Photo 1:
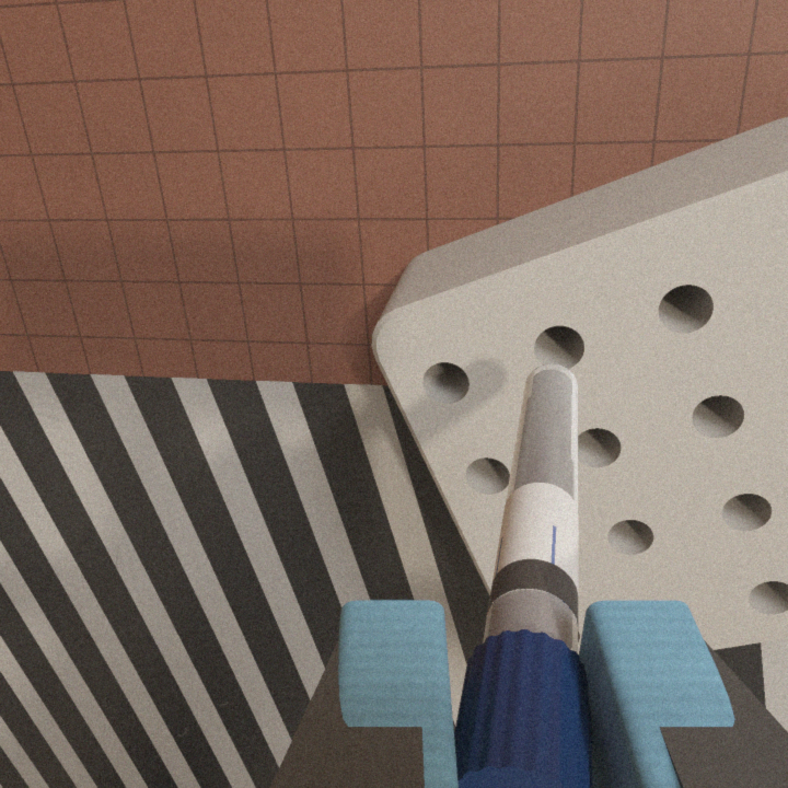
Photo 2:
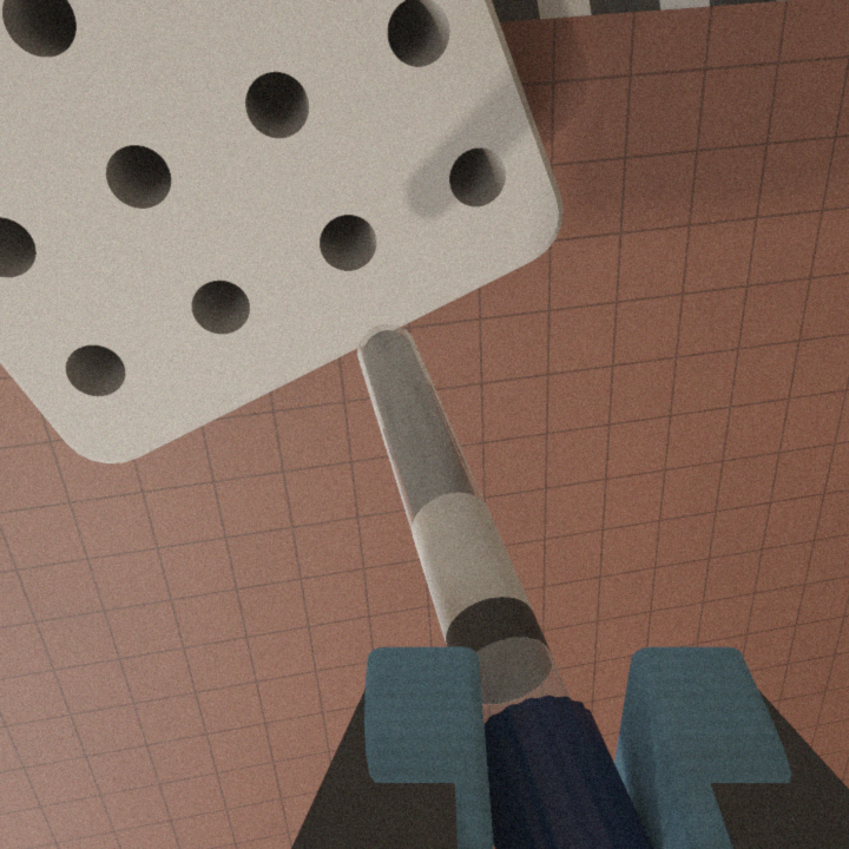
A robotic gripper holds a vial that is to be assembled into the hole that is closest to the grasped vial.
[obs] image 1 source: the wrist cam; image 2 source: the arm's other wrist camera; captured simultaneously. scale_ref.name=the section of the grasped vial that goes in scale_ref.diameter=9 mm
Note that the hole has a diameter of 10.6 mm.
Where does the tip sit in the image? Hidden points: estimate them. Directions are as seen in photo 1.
(551, 385)
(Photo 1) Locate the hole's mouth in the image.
(559, 348)
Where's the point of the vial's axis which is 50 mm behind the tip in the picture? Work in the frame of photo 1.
(537, 548)
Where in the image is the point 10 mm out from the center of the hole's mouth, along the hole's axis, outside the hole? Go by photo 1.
(559, 369)
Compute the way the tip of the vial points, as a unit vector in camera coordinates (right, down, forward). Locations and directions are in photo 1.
[0.21, -0.39, 0.90]
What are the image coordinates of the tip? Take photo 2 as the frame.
(385, 347)
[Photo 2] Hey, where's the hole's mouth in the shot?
(348, 243)
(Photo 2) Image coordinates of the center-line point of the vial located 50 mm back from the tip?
(468, 570)
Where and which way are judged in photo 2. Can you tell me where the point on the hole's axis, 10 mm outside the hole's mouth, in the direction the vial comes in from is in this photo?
(354, 259)
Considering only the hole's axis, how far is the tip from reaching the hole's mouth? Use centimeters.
3.18 cm
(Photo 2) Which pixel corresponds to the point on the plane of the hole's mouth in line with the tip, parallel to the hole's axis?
(361, 281)
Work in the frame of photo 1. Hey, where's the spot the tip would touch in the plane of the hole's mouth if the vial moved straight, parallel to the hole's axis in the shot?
(552, 315)
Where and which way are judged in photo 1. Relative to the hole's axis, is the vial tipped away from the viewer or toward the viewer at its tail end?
Toward
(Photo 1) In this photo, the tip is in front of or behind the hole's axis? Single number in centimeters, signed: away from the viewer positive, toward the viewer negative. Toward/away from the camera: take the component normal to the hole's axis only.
-0.76
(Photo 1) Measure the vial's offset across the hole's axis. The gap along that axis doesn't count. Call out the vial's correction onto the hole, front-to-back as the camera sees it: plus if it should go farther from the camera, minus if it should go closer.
+7.6 mm
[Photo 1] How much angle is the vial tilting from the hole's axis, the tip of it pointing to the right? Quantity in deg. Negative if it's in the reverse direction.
1
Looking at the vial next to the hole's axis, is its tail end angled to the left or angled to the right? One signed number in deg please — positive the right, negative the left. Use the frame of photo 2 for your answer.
0
